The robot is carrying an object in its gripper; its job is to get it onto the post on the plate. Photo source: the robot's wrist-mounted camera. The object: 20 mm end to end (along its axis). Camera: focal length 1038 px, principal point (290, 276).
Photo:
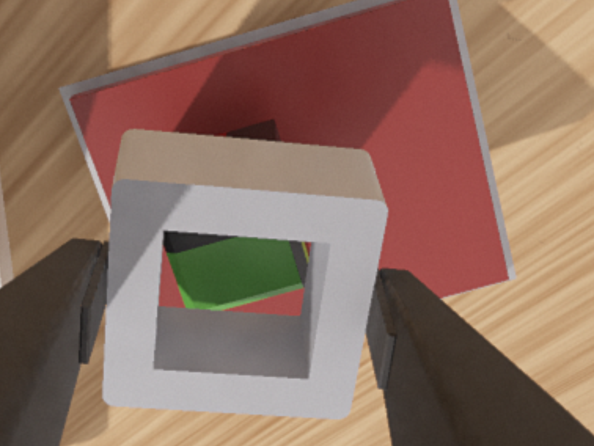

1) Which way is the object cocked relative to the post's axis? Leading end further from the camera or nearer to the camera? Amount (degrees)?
6° nearer
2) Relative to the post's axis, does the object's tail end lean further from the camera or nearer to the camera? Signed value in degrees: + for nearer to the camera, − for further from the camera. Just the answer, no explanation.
-6
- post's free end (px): (232, 248)
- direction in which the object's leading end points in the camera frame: [-0.07, -0.50, 0.86]
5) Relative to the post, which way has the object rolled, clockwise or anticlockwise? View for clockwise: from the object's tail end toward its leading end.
clockwise
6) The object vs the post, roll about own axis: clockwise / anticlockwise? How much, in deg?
23° clockwise
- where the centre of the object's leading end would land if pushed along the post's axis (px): (237, 234)
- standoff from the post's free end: 7.2 mm
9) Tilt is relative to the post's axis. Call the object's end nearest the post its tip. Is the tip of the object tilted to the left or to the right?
The tip is tilted to the left.
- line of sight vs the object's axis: 29°
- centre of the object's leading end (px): (236, 248)
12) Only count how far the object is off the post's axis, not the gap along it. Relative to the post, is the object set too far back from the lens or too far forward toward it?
Too far forward toward the lens, 2.8 mm.
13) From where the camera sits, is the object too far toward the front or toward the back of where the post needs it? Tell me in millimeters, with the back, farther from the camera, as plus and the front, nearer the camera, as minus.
-2.8 mm
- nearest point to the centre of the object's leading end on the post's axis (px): (231, 263)
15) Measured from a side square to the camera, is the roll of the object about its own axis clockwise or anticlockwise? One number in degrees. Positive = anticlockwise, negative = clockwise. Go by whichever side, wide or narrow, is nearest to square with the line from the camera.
-8
